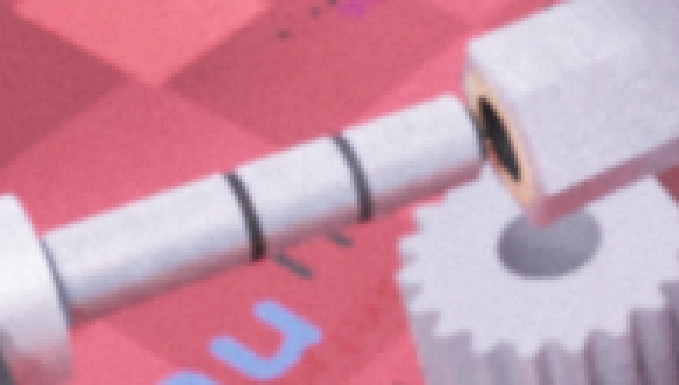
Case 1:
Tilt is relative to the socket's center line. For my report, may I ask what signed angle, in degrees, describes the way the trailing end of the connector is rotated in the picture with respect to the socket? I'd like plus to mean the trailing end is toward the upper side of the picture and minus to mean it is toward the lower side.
+4°
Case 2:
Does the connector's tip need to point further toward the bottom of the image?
No
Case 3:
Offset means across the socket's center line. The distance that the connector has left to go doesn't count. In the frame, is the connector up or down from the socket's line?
It's up from the line in the frame.
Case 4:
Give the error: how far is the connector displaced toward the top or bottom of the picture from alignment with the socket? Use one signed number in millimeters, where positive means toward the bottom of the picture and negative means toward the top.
-1 mm
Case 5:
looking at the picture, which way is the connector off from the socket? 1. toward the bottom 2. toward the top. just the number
2
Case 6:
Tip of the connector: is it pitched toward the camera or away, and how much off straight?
Away, 5°
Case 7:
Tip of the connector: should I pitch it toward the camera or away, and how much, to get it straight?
Toward, 5°
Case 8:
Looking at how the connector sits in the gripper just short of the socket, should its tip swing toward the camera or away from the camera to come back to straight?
Its tip should swing 5° toward the camera.
